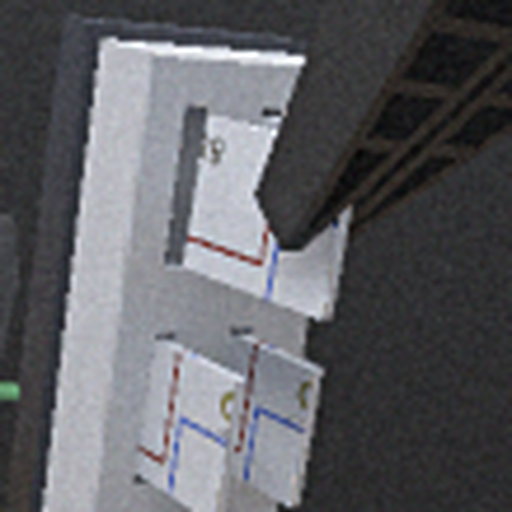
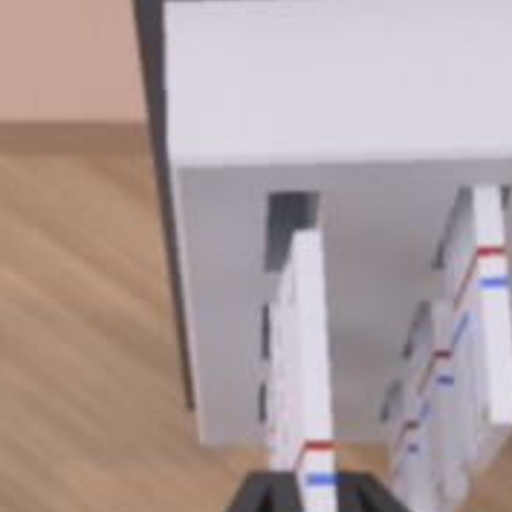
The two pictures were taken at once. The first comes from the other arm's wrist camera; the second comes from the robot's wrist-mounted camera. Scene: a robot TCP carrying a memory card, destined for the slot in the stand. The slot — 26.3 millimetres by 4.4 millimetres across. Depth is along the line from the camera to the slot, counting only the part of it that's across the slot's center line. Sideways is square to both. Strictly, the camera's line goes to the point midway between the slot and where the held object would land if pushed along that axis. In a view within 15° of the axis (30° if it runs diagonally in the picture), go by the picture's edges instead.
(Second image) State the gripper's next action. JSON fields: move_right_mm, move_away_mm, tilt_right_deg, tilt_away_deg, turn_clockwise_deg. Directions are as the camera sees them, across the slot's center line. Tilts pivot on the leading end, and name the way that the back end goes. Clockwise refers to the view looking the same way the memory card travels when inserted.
{"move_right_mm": -0.3, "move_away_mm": 0.0, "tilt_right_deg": 0, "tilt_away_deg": 1, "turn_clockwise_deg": -3}
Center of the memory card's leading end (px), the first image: (200, 192)
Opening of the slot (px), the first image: (186, 187)
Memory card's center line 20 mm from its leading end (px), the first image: (284, 218)
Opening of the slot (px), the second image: (291, 236)
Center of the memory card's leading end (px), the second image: (296, 271)
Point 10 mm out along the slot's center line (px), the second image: (296, 346)
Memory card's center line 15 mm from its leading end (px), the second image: (304, 440)
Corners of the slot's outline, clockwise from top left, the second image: (268, 192), (321, 191), (311, 274), (264, 275)
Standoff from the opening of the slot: 3.2 mm
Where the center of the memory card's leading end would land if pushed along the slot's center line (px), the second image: (294, 236)
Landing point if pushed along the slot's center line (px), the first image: (187, 187)
